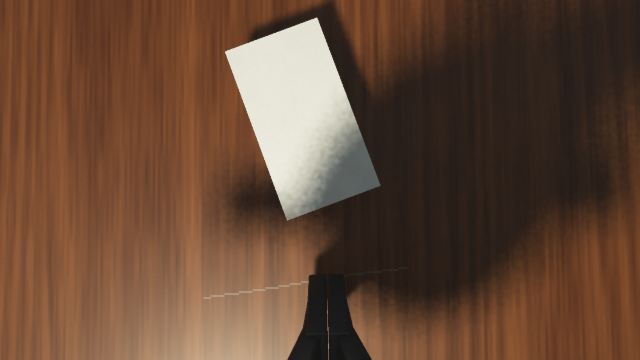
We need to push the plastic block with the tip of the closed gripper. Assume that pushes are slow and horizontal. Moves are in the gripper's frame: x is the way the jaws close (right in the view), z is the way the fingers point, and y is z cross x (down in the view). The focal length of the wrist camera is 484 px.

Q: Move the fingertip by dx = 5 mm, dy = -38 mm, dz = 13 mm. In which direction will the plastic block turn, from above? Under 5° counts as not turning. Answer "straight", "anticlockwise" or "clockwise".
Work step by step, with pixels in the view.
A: The push goes from (326, 291) to (337, 177).
In the view, it goes mostly up.
The center of mass is at (303, 124).
The push's line passes right of the center of mass.
Pushing up, right of the center of mass, turns it counterclockwise.
Answer: anticlockwise
